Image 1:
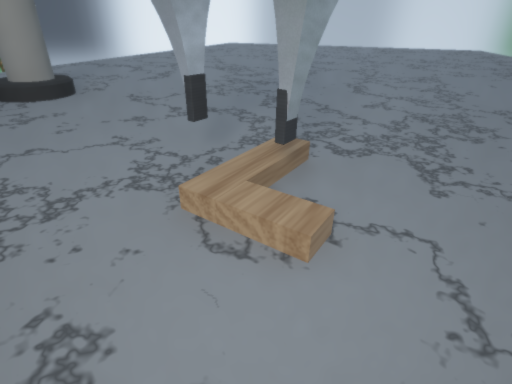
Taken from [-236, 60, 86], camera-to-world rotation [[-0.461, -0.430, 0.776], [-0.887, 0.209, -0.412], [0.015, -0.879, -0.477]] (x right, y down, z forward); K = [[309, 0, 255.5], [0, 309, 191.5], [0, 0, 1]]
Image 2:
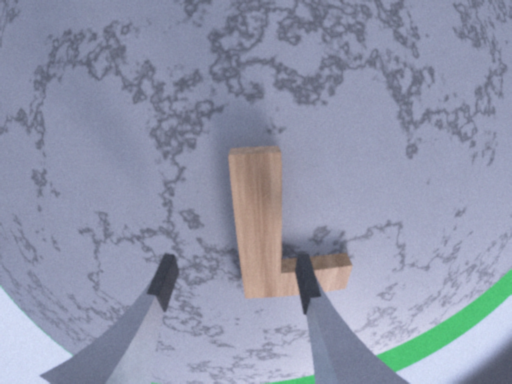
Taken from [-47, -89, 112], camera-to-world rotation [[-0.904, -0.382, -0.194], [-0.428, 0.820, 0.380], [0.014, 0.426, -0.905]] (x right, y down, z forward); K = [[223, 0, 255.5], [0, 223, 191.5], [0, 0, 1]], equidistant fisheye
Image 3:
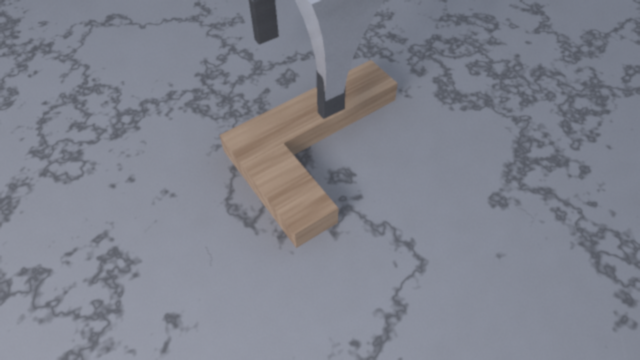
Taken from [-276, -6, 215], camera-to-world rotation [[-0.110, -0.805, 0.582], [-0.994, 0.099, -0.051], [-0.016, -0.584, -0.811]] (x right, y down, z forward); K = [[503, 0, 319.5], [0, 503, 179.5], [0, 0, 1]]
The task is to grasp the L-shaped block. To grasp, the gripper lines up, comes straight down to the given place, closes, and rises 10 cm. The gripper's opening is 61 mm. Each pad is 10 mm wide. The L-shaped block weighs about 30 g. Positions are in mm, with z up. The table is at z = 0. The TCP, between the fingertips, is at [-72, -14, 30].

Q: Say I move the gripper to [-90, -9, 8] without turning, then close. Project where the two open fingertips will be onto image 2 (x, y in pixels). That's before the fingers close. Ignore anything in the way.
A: [213, 254] and [310, 252]

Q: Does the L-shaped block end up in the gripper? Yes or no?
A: Yes
